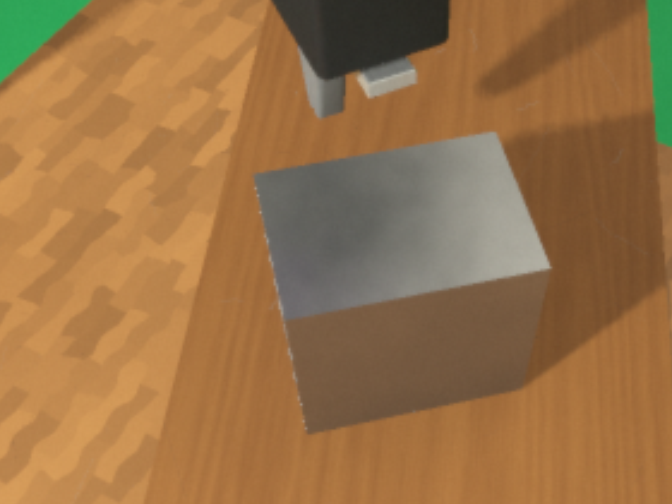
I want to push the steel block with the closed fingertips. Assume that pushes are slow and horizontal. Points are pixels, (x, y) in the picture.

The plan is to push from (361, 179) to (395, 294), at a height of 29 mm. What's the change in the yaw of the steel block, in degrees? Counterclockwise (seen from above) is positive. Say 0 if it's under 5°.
0
